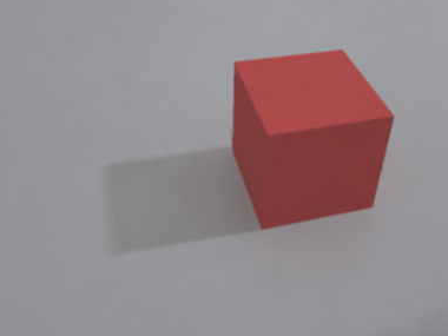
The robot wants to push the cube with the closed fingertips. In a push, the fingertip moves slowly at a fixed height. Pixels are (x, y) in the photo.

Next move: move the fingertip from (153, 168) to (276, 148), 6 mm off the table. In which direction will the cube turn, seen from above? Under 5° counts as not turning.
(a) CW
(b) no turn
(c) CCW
a
